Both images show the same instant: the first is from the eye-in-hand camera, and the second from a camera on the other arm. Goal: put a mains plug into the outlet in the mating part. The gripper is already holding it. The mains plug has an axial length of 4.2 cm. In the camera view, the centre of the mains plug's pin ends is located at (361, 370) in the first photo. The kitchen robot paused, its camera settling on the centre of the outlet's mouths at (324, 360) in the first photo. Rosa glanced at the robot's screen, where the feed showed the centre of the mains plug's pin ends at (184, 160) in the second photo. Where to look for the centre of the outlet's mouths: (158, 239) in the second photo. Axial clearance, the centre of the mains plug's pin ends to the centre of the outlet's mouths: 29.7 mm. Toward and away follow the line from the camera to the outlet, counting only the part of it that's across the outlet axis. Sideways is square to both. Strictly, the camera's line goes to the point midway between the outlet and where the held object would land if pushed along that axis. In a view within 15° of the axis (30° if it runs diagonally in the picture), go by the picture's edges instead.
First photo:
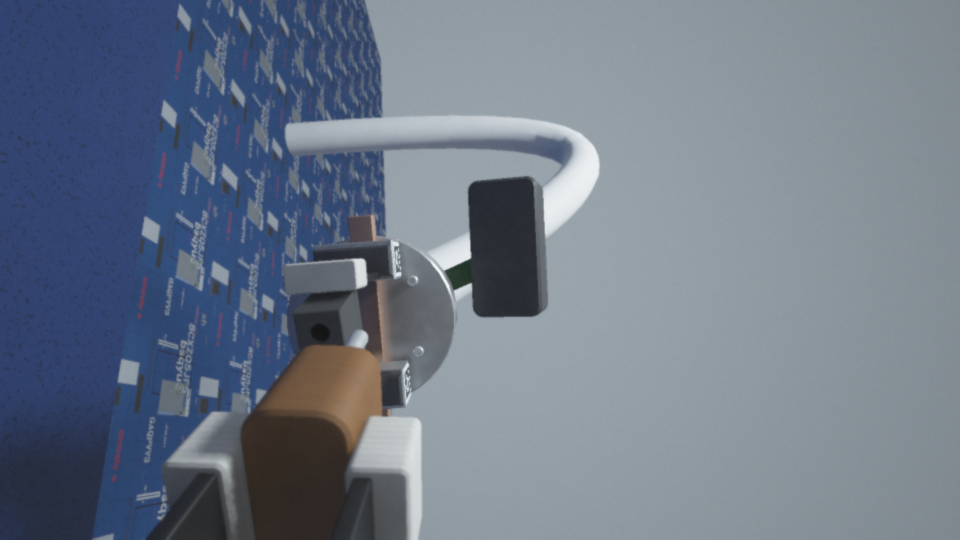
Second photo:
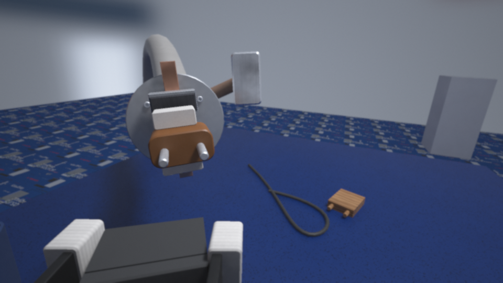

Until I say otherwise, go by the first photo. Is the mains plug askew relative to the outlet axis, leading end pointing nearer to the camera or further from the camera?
nearer

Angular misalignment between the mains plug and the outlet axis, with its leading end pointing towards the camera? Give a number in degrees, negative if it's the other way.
4

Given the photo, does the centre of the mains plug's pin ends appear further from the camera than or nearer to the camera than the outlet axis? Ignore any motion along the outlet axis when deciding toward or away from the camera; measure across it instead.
nearer

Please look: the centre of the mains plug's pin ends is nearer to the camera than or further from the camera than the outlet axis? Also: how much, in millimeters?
nearer, 19 mm

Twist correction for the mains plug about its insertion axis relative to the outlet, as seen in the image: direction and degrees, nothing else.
counterclockwise 6°
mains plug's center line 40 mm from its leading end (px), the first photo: (305, 488)
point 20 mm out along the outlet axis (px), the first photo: (304, 393)
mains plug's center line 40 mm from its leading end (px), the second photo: (181, 139)
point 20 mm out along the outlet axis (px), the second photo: (162, 209)
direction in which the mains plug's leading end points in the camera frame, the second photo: [0.30, 0.24, -0.92]
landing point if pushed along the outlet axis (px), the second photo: (184, 190)
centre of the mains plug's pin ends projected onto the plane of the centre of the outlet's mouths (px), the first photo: (381, 325)

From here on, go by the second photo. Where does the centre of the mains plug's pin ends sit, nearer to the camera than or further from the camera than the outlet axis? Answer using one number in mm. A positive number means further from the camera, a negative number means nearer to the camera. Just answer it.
-21

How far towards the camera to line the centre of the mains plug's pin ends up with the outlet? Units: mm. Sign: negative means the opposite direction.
-21
